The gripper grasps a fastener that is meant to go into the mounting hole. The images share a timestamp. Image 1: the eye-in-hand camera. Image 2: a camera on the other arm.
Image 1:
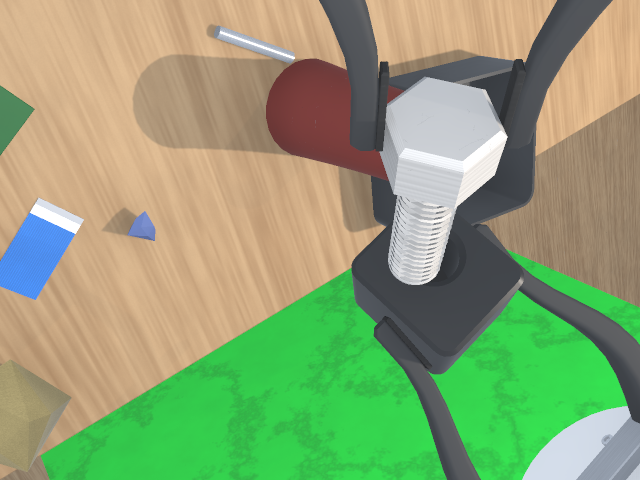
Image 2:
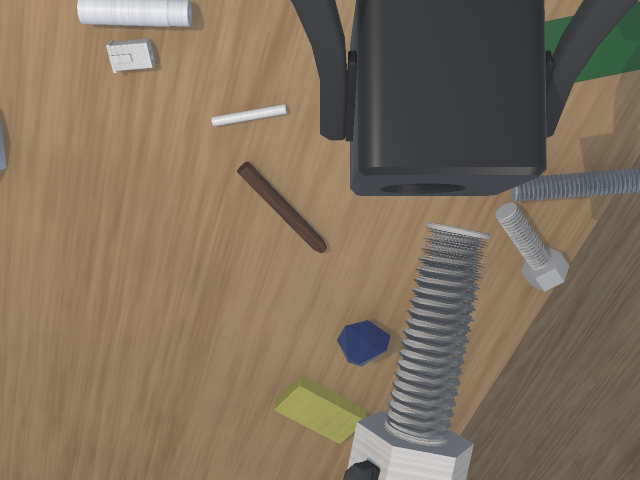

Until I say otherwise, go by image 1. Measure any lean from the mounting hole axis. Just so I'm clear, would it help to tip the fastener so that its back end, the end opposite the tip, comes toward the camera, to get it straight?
Yes

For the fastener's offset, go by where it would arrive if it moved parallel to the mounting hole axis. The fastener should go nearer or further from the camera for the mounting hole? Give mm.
Further, 6.9 mm.

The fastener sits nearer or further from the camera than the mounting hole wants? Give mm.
Nearer, 6.9 mm.

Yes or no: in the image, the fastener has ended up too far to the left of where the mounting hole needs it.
Yes

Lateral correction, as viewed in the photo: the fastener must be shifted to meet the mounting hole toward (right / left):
Right
